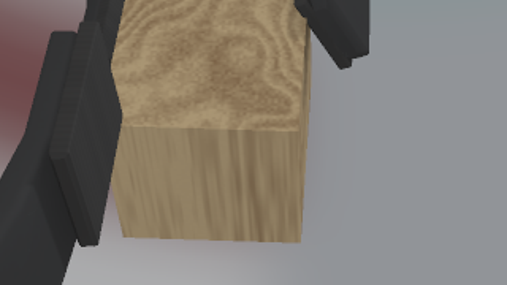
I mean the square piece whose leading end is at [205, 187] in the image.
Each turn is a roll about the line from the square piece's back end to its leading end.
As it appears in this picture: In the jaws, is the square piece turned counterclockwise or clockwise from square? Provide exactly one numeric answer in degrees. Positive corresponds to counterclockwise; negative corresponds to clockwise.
-26.6
